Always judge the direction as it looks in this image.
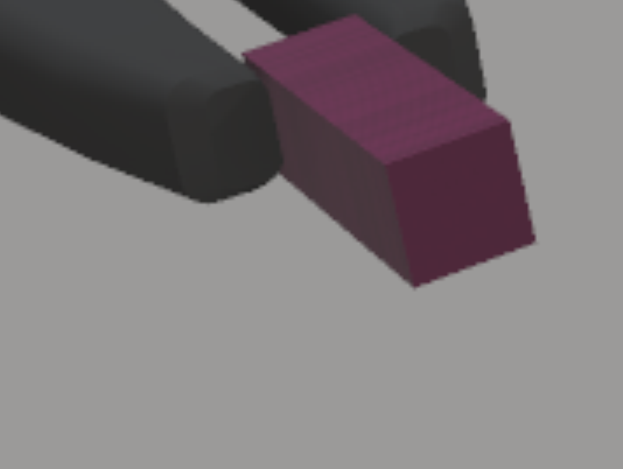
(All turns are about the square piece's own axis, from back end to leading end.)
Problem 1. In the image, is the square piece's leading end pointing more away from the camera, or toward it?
Toward
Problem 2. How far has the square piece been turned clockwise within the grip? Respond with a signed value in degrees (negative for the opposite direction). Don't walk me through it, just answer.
-2
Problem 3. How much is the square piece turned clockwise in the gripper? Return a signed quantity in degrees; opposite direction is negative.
-2
